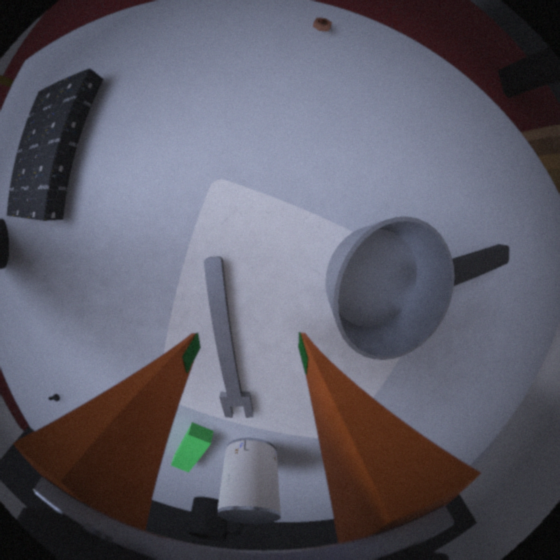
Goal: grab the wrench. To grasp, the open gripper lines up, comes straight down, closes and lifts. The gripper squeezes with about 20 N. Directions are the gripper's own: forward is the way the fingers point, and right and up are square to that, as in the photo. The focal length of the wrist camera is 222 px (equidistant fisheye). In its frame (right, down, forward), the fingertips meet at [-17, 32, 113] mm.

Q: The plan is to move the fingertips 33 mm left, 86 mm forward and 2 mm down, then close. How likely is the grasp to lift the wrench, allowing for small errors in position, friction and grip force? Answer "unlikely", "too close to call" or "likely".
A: likely
